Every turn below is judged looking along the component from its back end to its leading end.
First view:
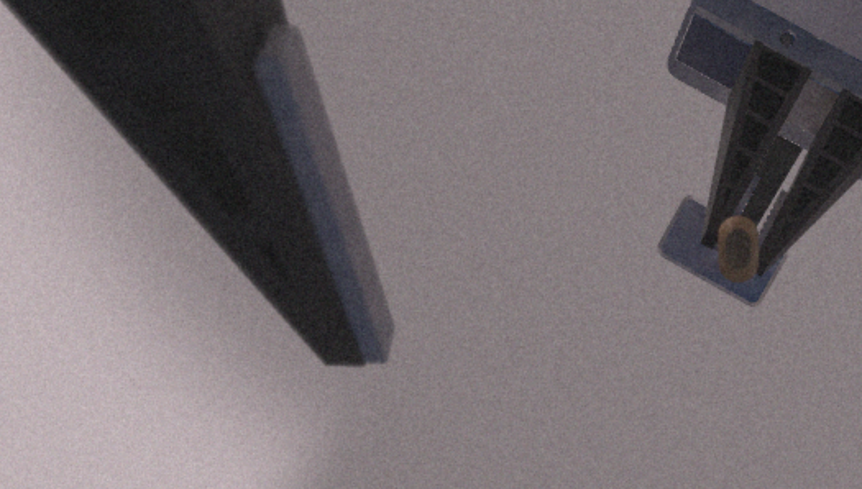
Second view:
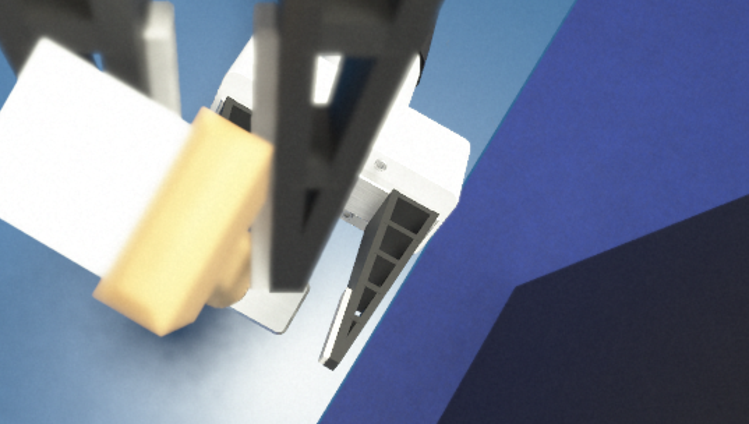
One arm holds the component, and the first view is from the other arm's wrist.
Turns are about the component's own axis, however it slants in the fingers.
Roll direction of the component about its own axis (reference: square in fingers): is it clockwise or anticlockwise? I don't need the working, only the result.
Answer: clockwise
